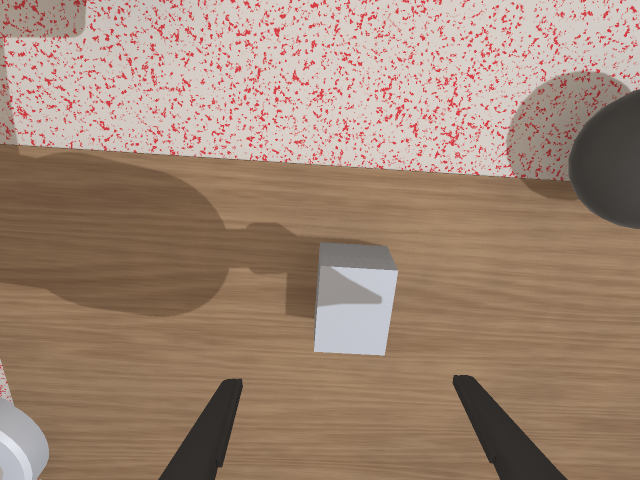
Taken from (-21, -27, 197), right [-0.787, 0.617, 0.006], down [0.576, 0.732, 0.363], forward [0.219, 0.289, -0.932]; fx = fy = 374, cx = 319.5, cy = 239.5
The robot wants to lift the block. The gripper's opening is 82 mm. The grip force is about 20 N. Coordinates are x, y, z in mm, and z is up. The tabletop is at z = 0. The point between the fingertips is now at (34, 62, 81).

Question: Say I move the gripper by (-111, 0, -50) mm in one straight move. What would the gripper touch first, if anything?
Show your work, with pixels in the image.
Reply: Path of the gripper's tip: (347, 380) to (537, 179)
Height above the table: 81 mm to 31 mm
After 96 mm, a finger hits the ball at (615, 212).
Answer: The ball
